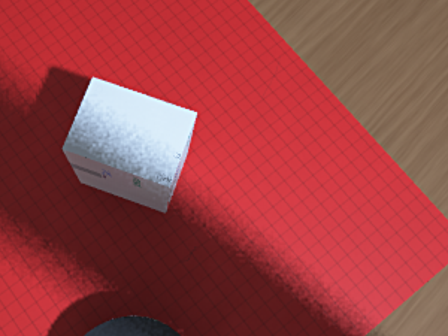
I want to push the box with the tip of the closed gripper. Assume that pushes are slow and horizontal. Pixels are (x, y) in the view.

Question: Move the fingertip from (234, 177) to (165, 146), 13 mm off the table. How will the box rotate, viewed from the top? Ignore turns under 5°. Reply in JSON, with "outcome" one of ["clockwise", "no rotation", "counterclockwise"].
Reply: {"outcome": "counterclockwise"}
